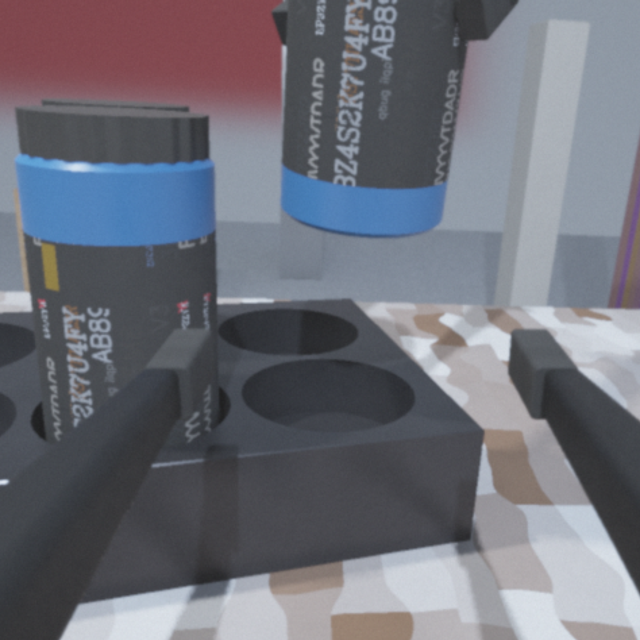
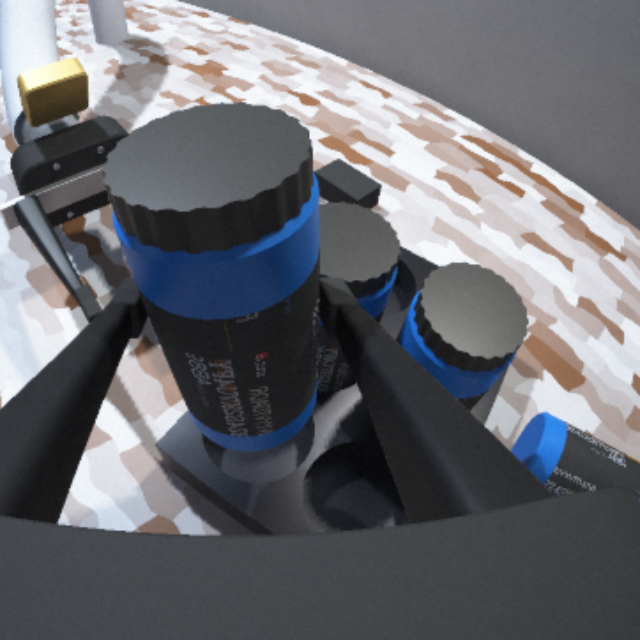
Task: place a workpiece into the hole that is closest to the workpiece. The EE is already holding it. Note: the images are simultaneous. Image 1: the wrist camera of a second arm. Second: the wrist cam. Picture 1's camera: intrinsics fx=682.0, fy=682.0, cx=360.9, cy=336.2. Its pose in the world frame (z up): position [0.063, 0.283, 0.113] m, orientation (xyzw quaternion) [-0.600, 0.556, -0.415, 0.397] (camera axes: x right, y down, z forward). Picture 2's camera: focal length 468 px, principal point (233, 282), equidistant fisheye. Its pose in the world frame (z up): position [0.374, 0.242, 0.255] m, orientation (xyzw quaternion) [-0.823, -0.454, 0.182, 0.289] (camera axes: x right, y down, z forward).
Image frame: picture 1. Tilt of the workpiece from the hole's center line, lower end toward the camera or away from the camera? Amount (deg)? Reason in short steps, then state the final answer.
If it were straight, the workpiece would be seen about 80° from end-on
It's seen about 74° from end-on
Its upper end leans 80 - 74 = 6° toward the camera, so its lower end points away from the camera
Answer: away, 6 degrees

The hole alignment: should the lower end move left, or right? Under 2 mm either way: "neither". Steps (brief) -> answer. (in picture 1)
Lower end at (361, 214), hole at (329, 391)
Gap along the axis ≈ 64.6 mm
Pushed straight in, it lands at (351, 385)
Its miss has a component of 22.3 px right
Scale that way ≈ 2.68 px/mm
Offset = 22.3 / 2.68 = 8.3 mm
Answer: left

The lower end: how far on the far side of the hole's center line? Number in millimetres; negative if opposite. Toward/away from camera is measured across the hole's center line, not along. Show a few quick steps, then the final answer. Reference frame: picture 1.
Picture 1: lower end at (361, 214), hole at (329, 391)
Picture 2: lower end at (251, 394), hole at (258, 428)
Let g be the gap along the axis, d the offset away from picture 1's camera, and s the offset to the right in picture 1
s ≈ 8.3 mm
In picture 1 it looks 61.1 mm out along the axis: 0.91 g + 0.42 d - 0.01 s = 61.1
In picture 2 it looks 15.1 mm out along the axis: 0.37 g - 0.74 d - 0.56 s = 15.1
Solving: g = 64.6 mm, d = 5.6 mm
Answer: +5.6

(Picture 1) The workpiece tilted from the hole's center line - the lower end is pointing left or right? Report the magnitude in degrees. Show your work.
Lower end at (361, 214)
50 mm back along its center line: (375, 58)
If it were straight, that would be at (369, 58)
The difference has a component of 5.4 px right
At about 3.16 px/mm, that's 5.4 / 3.16 = 1.7 mm
Its upper end leans asin(1.7 / 50) = 2° that way, so its lower end points left
Answer: left, 2 degrees

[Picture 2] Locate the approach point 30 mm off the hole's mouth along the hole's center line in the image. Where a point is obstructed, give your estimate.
(258, 407)

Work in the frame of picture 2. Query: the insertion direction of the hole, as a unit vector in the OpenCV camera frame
[0.04, 0.64, 0.77]

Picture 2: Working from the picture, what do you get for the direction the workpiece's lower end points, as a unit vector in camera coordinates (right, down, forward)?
[0.13, 0.69, 0.71]

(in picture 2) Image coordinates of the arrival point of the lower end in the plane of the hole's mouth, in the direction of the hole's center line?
(252, 444)

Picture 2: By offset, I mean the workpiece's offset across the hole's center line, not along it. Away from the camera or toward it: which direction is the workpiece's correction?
Away from the camera.

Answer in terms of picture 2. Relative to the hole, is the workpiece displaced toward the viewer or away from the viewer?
Toward the viewer
